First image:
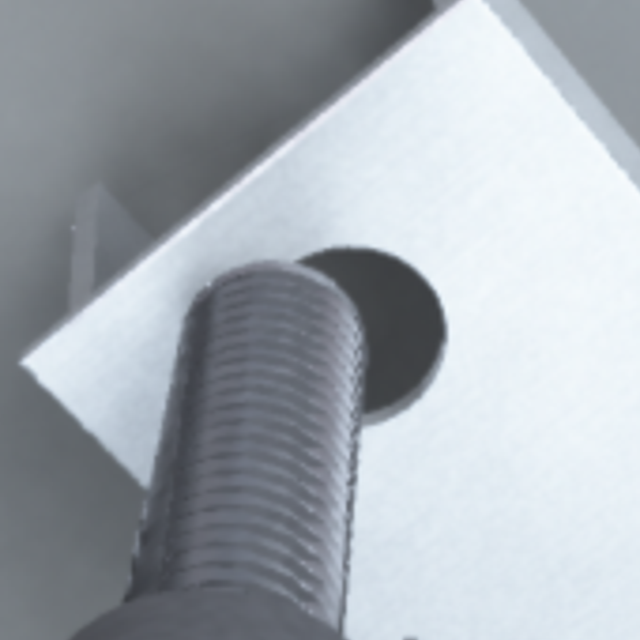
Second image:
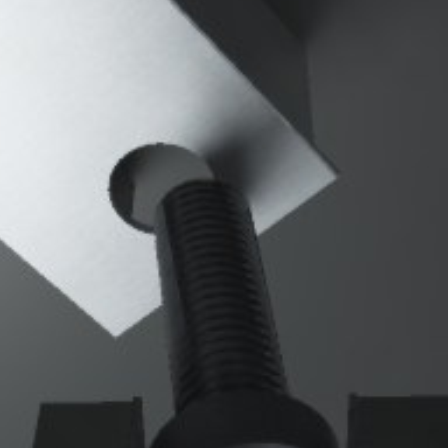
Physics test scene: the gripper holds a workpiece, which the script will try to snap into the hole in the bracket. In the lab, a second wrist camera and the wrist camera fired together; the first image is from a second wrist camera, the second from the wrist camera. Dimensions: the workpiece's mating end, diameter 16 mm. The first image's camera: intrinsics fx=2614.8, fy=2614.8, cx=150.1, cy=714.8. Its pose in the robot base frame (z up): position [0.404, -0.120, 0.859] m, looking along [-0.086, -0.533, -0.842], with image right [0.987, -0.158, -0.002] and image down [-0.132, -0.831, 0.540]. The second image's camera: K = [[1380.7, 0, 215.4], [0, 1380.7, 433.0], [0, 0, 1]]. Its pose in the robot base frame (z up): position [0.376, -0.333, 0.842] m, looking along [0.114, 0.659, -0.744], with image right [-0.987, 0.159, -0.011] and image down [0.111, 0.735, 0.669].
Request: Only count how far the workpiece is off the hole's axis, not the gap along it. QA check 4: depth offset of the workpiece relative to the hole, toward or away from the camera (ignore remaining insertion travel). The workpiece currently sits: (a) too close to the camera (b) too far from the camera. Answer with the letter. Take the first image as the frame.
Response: a

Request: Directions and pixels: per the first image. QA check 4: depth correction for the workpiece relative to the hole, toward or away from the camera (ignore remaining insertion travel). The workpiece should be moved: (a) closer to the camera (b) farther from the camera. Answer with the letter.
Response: b
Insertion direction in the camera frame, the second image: [0.01, -0.67, 0.74]
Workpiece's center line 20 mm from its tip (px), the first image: (257, 456)

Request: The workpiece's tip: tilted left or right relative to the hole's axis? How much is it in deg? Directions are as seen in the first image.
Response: Right, 6°

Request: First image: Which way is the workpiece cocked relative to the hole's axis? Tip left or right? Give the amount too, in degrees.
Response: Right, 6°
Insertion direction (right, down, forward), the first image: [0.00, -0.54, 0.84]

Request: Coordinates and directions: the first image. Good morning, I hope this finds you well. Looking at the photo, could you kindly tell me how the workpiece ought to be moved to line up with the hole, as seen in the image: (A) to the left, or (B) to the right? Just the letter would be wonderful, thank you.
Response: B

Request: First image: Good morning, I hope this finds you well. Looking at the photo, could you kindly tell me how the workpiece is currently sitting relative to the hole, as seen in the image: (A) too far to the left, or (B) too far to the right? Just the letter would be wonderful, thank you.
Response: A
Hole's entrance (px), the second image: (161, 190)
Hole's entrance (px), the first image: (347, 339)
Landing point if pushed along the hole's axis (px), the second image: (202, 202)
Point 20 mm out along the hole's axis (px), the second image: (156, 262)
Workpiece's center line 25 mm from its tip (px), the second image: (217, 309)

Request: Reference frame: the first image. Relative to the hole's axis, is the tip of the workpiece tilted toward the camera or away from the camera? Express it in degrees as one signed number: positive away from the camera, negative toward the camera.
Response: -1
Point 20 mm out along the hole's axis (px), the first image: (362, 444)
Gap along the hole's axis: 5.1 mm
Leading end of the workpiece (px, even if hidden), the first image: (274, 341)
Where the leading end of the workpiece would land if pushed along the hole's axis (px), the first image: (272, 317)
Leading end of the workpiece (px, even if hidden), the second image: (202, 219)

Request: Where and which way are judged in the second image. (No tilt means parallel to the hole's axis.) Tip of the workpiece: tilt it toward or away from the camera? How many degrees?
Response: Toward, 2°

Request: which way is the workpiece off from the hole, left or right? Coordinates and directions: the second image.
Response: right

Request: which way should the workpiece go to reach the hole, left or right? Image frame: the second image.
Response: left

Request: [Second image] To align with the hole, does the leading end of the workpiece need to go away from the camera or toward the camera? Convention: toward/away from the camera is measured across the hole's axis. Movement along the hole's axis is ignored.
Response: Toward
